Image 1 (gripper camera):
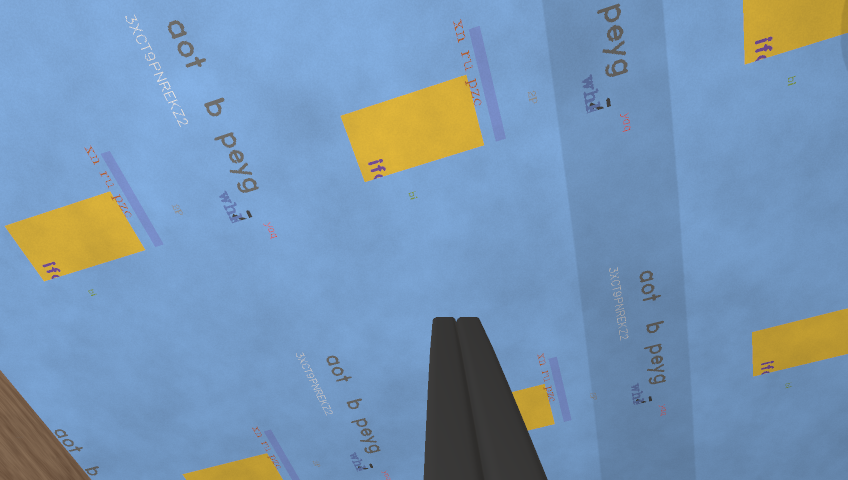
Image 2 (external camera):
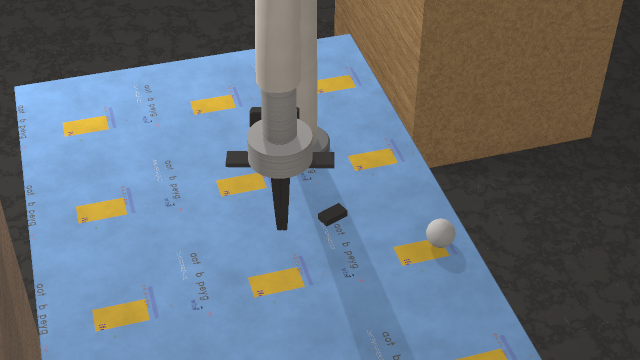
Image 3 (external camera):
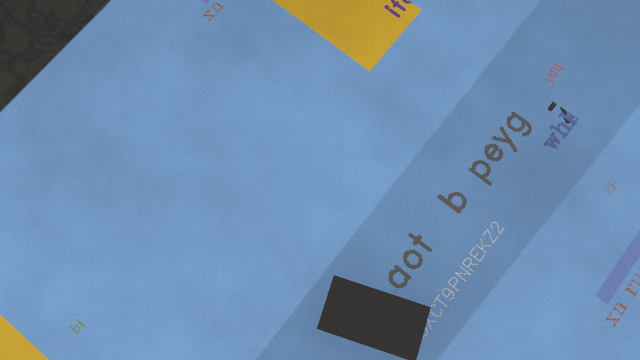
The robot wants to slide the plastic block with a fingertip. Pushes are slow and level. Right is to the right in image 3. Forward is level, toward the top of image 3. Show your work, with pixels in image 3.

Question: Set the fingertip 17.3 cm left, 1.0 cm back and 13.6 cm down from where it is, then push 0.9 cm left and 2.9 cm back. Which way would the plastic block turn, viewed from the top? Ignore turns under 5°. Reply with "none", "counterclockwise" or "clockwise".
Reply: Center of mass: (372, 317)
Path: (382, 236) to (359, 310)
Looking along the push, its line passes 0.6 cm right of the center of mass.
Pushing on the right turns it counterclockwise.
Answer: counterclockwise
